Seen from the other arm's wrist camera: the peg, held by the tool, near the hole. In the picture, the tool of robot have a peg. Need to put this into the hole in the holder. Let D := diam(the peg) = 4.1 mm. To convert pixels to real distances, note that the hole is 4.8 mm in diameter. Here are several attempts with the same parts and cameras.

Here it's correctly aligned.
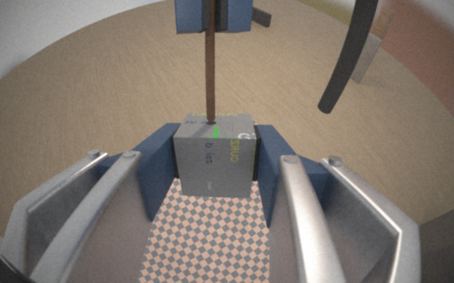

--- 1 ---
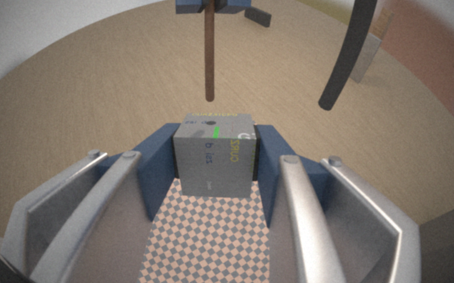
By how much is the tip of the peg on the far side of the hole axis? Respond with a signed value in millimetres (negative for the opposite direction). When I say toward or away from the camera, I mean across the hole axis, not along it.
0

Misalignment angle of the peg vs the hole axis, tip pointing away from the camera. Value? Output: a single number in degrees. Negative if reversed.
0

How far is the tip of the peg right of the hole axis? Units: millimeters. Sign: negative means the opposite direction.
0

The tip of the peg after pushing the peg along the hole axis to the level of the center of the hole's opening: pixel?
(210,122)

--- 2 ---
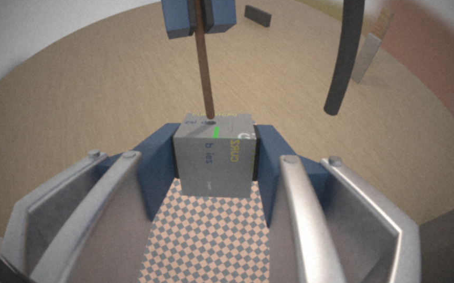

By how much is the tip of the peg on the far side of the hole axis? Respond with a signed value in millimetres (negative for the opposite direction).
0

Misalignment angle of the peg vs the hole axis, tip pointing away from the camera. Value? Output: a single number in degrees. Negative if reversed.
-6

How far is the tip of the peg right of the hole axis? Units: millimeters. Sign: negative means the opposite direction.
0

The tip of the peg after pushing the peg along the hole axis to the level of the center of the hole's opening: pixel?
(211,122)

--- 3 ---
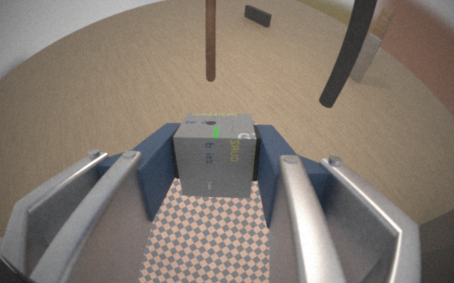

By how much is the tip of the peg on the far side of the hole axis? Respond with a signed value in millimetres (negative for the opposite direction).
-2

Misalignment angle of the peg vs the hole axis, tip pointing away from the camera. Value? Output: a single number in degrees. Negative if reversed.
0

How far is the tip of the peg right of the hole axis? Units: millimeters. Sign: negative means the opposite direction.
0

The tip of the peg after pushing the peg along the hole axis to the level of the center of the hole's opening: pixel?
(211,124)

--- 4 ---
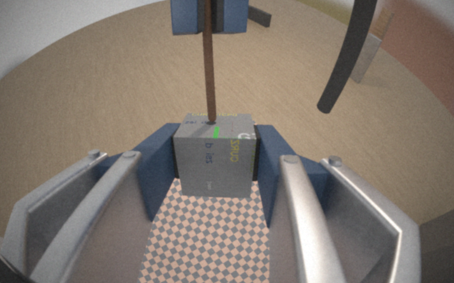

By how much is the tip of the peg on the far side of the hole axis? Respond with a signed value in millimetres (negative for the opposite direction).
1

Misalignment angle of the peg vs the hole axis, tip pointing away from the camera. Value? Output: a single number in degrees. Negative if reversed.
-1

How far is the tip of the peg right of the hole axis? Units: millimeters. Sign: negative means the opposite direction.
1

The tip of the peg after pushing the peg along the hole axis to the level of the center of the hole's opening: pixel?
(212,122)
